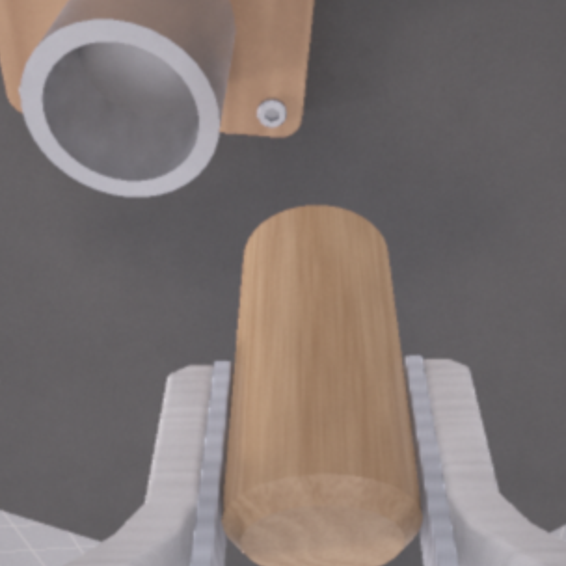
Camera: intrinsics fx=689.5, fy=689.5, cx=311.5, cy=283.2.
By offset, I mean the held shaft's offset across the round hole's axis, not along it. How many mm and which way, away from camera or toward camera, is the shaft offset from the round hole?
12.0 mm away from the camera.

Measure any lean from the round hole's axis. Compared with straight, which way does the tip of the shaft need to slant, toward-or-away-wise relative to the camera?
Away from the camera

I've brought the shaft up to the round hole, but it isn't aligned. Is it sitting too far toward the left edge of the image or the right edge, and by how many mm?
The right edge, 28.7 mm

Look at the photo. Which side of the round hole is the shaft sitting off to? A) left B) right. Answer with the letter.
B

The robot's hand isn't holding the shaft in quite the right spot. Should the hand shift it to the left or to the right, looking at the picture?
It should shift it to the left.
